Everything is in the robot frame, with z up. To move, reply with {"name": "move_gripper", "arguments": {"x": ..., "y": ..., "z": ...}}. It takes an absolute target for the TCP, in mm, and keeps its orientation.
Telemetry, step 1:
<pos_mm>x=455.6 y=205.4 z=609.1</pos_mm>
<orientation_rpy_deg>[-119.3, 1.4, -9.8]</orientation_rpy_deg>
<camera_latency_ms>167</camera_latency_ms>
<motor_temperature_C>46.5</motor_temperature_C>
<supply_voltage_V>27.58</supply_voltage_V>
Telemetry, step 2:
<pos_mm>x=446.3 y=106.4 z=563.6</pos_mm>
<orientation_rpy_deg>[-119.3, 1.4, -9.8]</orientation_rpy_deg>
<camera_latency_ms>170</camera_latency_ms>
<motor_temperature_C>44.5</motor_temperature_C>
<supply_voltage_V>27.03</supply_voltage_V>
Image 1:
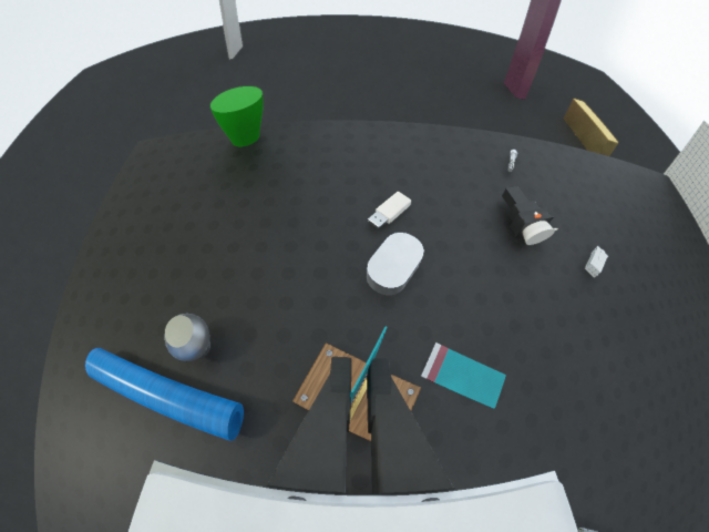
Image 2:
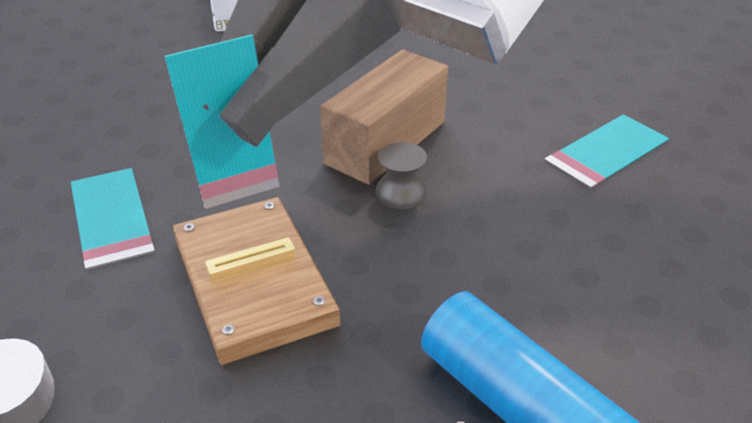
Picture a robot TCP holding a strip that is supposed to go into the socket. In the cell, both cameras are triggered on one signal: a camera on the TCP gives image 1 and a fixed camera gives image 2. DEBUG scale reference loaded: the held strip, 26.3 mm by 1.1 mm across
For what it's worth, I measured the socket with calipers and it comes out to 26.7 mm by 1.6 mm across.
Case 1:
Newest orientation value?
[-119.3, 1.4, -9.8]

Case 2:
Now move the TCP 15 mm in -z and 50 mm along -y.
{"name": "move_gripper", "arguments": {"x": 446.3, "y": 56.4, "z": 548.6}}

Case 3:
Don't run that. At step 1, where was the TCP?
x=455.6 y=205.4 z=609.1
